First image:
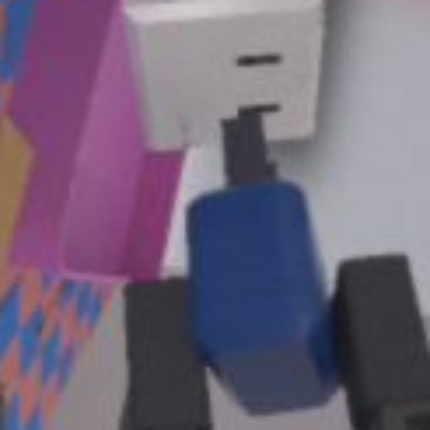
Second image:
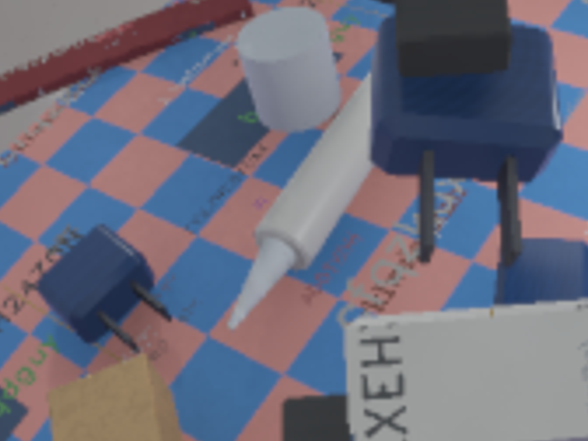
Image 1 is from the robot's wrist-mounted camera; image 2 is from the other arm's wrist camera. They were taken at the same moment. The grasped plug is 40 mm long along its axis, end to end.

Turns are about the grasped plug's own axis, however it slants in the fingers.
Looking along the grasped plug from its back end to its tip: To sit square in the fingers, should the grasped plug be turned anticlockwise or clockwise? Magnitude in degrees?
11 degrees clockwise
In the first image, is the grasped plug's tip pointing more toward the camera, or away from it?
Away
